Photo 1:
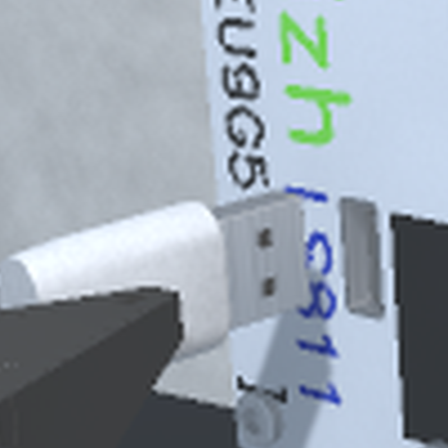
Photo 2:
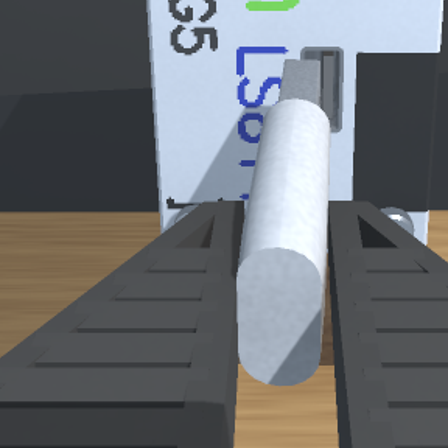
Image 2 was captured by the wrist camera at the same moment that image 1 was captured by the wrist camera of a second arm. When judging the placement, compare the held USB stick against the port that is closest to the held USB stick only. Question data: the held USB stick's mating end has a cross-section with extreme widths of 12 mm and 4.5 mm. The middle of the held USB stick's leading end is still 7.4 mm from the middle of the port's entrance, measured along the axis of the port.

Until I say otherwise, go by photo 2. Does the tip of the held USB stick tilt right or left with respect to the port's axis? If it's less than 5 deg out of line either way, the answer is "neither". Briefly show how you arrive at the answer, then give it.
Tip at (302, 101)
30 mm back along its center line: (283, 275)
If it were straight, that would be at (301, 276)
The difference has a component of 18.1 px left
At about 11.01 px/mm, that's 18.1 / 11.01 = 1.6 mm
Its tail end leans asin(1.6 / 30) = 3° that way, so its tip points right
=> neither

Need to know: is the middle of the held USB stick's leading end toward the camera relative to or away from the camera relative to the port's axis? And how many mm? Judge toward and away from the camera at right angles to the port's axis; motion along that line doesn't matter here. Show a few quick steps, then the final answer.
Photo 2: tip at (302, 101), port at (321, 90)
Photo 1: tip at (293, 246), port at (361, 258)
Let g be the gap along the axis, d the offset away from photo 2's camera, and s the offset to the right in photo 2
s ≈ -2.5 mm
In photo 2 it looks 1.2 mm out along the axis: 0.51 g + 0.86 d + 0.02 s = 1.2
In photo 1 it looks 6.3 mm out along the axis: 0.74 g + 0.24 d - 0.63 s = 6.3
Solving: g = 7.3 mm, d = -2.9 mm
=> Toward, 2.9 mm

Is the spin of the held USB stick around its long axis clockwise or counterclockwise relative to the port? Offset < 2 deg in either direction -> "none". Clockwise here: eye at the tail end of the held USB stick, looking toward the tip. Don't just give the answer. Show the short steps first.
Across its tip, its midline runs from (284, 100) to (320, 101)
Matched to the port, that would run from (284, 100) to (320, 101)
So it's rolled about 0°
=> none
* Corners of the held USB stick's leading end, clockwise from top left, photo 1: (275, 188), (303, 194), (311, 304), (284, 296)
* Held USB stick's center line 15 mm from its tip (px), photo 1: (183, 281)
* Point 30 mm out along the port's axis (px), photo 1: (151, 333)
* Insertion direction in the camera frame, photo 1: [0.74, -0.26, 0.62]
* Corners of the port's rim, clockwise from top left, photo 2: (304, 50), (340, 50), (338, 129), (303, 129)
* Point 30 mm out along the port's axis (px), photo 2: (327, 245)
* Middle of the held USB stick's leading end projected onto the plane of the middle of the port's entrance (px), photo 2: (302, 72)
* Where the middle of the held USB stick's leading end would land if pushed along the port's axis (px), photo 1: (342, 229)

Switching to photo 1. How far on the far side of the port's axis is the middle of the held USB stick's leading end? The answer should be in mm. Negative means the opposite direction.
1.4
